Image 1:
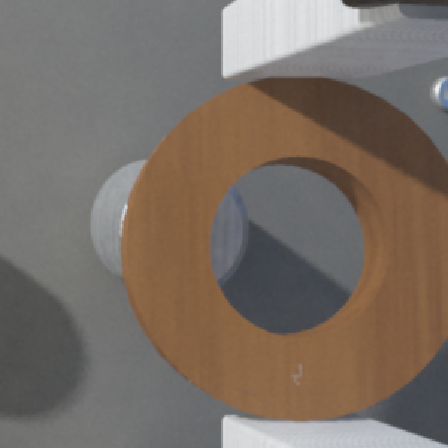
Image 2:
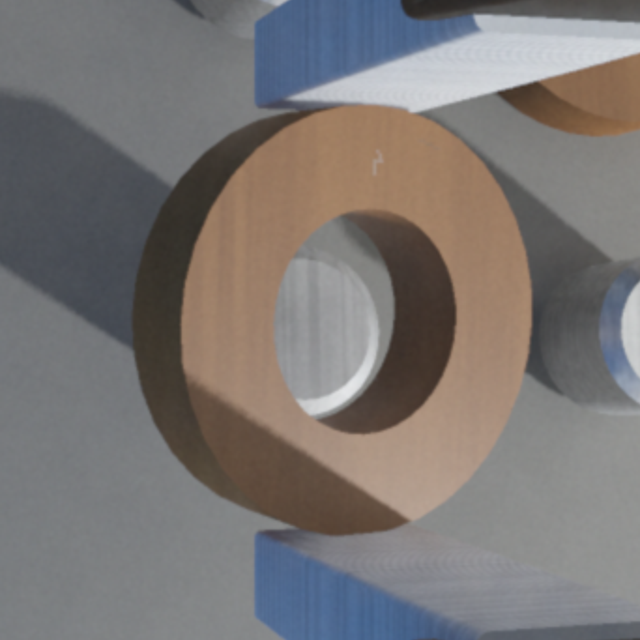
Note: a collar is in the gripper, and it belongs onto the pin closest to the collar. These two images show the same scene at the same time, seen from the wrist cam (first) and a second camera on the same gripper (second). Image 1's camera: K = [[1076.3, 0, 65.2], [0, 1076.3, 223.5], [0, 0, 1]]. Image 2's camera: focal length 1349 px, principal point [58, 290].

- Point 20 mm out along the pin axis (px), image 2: [366, 318]
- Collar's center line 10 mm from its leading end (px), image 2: [364, 321]
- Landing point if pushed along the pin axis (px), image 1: [226, 236]
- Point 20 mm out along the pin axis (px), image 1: [247, 247]

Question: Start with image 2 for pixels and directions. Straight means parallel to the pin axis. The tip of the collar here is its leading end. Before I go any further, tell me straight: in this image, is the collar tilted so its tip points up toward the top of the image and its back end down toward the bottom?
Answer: Yes
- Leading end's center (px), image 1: [281, 249]
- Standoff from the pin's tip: 18.2 mm
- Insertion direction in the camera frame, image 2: [-0.18, 0.09, 0.98]

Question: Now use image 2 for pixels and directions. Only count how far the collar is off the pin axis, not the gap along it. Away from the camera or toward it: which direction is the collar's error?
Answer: Toward the camera.

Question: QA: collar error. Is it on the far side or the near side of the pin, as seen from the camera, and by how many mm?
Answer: Near side, 6.0 mm

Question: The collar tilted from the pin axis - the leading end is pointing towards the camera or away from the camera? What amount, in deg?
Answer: Towards, 14 degrees

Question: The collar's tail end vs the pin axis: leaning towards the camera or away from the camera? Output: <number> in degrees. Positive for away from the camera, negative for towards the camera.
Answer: 14
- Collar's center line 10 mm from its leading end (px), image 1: [298, 246]
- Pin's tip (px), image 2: [303, 329]
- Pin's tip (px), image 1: [190, 233]
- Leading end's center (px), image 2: [309, 315]
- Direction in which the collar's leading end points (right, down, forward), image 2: [-0.43, -0.05, 0.90]
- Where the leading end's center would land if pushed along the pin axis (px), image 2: [257, 325]

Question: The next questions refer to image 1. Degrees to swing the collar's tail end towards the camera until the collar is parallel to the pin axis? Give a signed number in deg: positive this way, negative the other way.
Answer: -16

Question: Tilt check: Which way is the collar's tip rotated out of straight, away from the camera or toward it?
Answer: The tip is rotated 16° away from the camera.
